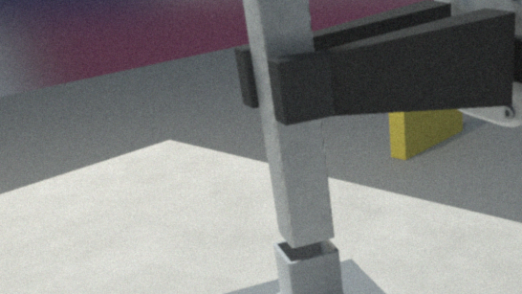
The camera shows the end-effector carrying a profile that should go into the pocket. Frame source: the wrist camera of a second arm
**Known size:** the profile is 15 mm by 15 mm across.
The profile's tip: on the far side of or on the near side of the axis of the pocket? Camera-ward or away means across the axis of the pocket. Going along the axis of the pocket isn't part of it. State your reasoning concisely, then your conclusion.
Leading end at (306, 234), pocket at (305, 247)
Gap along the axis ≈ 5.9 mm
Pushed straight in, it lands at (308, 249)
Its miss has a component of 3.2 px to the near side
Scale that way ≈ 1.3 px/mm
Offset = 3.2 / 1.3 = 2.5 mm
Answer: Near side
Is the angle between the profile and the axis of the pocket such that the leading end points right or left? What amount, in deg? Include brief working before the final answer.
Leading end at (306, 234)
50 mm back along its center line: (286, 85)
If it were straight, that would be at (287, 85)
The difference has a component of 0.7 px left
At about 3.39 px/mm, that's 0.7 / 3.39 = 0.2 mm
Its upper end leans asin(0.2 / 50) = 0° that way
Answer: 0 deg
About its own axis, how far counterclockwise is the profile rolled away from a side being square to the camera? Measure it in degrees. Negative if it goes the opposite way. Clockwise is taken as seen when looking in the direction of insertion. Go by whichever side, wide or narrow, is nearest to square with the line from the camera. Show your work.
Across its leading end, its midline runs from (285, 239) to (327, 229)
Square to the camera, that would run from (283, 237) to (328, 231)
So it's rolled about 17° counterclockwise
Answer: +17
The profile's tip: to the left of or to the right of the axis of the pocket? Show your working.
Leading end at (306, 234), pocket at (305, 247)
Gap along the axis ≈ 5.9 mm
Pushed straight in, it lands at (308, 249)
Its miss has a component of 2.5 px right
Scale that way ≈ 2.96 px/mm
Offset = 2.5 / 2.96 = 0.8 mm
Answer: Right
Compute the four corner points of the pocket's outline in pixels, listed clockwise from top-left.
(276, 243), (319, 233), (335, 250), (291, 262)
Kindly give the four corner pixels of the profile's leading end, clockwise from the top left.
(278, 231), (319, 221), (335, 237), (292, 248)
